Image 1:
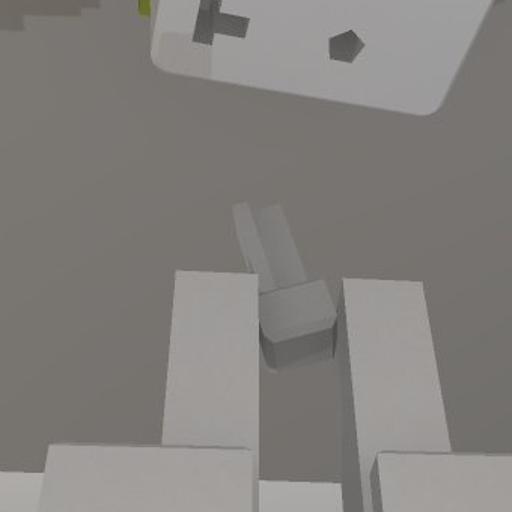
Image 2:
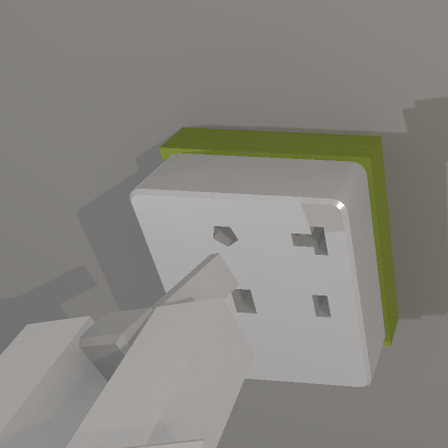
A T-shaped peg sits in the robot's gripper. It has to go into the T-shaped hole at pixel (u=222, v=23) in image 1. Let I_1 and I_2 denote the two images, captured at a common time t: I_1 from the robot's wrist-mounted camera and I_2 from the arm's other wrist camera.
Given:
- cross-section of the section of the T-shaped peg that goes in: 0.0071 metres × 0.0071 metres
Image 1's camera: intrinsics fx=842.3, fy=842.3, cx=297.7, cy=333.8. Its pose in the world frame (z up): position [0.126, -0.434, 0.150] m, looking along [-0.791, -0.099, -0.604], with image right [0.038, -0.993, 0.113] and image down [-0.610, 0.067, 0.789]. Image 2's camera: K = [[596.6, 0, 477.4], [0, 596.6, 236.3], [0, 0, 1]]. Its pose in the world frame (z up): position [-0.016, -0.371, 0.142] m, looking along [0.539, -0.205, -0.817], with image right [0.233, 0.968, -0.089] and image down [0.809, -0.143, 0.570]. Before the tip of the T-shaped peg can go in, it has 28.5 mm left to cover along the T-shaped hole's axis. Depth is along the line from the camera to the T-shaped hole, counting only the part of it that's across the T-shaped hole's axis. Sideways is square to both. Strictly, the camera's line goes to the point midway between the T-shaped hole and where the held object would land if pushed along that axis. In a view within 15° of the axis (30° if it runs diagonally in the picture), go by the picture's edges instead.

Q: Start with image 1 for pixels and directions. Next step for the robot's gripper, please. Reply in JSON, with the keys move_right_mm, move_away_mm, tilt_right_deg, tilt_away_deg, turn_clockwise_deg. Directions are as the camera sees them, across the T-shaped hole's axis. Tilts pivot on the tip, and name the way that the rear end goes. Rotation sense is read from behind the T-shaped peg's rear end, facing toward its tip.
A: {"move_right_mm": -2.1, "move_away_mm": -14.1, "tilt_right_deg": -9, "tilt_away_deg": -5, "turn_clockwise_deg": 19}
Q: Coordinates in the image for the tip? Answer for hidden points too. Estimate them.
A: (257, 215)
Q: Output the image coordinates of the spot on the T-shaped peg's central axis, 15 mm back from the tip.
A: (284, 293)
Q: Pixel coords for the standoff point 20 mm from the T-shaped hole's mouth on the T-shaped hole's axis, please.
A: (230, 103)
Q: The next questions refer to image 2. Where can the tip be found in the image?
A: (214, 271)
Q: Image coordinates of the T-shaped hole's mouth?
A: (309, 240)
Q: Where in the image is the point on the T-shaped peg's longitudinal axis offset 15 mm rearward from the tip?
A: (158, 323)
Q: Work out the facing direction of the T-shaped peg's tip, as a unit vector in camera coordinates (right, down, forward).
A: [0.26, -0.53, 0.81]
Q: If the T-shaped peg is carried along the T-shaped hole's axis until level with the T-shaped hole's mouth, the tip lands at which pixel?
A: (272, 192)
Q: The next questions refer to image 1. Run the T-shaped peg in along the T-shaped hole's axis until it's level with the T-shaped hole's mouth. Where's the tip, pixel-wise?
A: (243, 97)
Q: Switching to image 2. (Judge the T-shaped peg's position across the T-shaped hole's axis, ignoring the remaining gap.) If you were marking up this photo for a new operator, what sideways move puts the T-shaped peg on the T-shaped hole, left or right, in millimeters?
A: Right, 12.6 mm
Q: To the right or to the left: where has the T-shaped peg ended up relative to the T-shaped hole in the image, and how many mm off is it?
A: To the left, 12.6 mm
